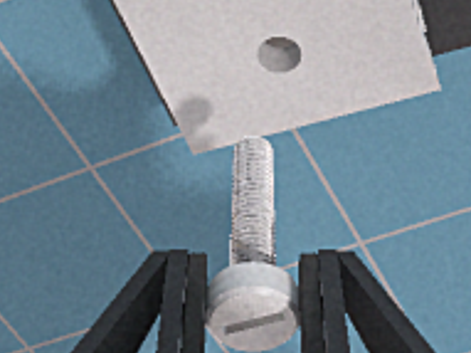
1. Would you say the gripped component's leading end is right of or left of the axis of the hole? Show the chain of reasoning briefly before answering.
Tip at (253, 150), hole at (279, 55)
Gap along the axis ≈ 15.8 mm
Pushed straight in, it lands at (257, 54)
Its miss has a component of 21.6 px left
Scale that way ≈ 8.59 px/mm
Offset = 21.6 / 8.59 = 2.5 mm
So: Left
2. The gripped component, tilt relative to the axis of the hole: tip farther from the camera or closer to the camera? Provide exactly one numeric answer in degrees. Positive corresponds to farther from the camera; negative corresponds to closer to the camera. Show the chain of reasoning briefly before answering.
If it were straight, the gripped component would be seen about 43° from end-on
It's seen about 43° from end-on
Its rear end leans 43 - 43 = 0°
So: 0
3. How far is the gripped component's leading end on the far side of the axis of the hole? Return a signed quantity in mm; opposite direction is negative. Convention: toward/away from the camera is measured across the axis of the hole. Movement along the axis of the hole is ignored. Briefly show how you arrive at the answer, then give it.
Tip at (253, 150), hole at (279, 55)
Gap along the axis ≈ 15.8 mm
Pushed straight in, it lands at (257, 54)
Its miss has a component of 0.5 px farther from the camera
Scale that way ≈ 7.03 px/mm
Offset = 0.5 / 7.03 = 0.1 mm
So: 0.1
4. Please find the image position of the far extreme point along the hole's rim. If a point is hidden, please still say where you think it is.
(278, 73)
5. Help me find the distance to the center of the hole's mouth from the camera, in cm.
10.2 cm
